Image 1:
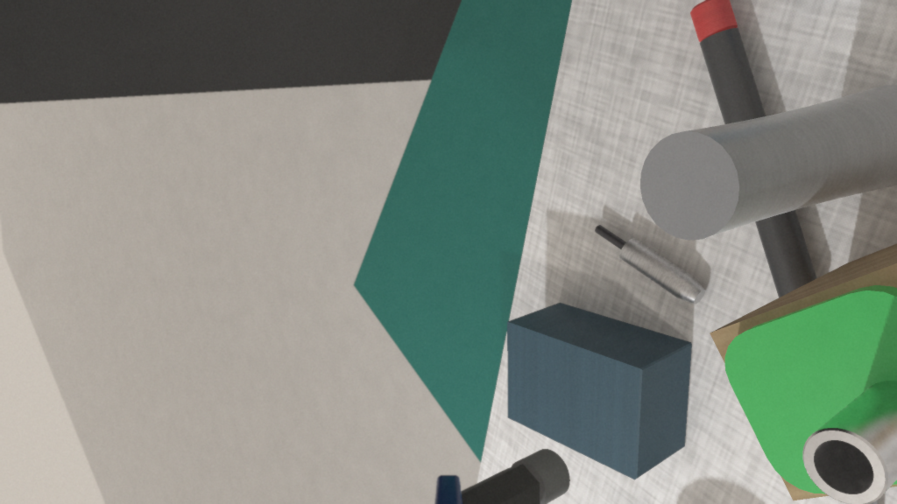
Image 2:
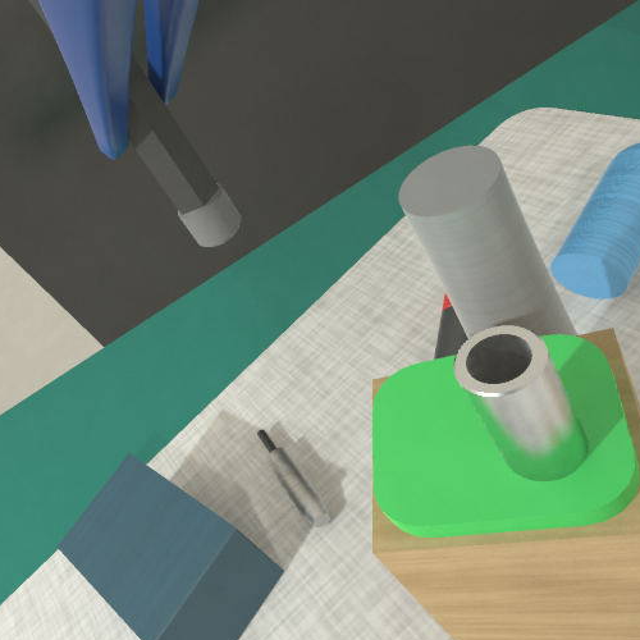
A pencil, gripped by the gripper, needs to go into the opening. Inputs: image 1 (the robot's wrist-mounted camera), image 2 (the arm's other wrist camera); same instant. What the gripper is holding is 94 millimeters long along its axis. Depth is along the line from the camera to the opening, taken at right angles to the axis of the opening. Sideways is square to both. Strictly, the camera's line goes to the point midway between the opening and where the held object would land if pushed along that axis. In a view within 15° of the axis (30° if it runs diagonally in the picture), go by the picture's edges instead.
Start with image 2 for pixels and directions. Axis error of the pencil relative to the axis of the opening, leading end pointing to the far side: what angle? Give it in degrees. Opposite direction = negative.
-1
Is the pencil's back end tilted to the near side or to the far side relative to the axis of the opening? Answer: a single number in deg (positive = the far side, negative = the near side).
+1
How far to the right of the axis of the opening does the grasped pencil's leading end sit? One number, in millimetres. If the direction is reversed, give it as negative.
-29
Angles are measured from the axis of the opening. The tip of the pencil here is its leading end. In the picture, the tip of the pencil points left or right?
left
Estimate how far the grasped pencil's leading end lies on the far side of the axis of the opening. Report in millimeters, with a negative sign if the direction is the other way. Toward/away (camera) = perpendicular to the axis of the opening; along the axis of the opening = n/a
+33
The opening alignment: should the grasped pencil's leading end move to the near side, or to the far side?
Near side
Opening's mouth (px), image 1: (842, 467)
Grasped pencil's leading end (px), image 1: (554, 470)
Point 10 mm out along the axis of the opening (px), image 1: (820, 488)
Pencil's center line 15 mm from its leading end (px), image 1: (503, 497)
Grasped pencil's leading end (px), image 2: (221, 232)
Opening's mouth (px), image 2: (498, 358)
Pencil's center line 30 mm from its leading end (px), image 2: (135, 107)
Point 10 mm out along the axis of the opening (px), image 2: (479, 322)
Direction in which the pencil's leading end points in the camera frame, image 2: [0.54, 0.65, 0.53]
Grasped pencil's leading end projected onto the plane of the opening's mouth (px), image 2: (297, 332)
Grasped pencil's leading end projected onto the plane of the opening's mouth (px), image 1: (644, 417)
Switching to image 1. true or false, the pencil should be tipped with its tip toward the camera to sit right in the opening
true
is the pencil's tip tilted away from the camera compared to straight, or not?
yes
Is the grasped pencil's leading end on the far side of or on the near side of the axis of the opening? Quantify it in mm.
Far side, 32 mm
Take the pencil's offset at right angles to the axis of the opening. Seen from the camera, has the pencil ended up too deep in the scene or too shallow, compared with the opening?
Too deep
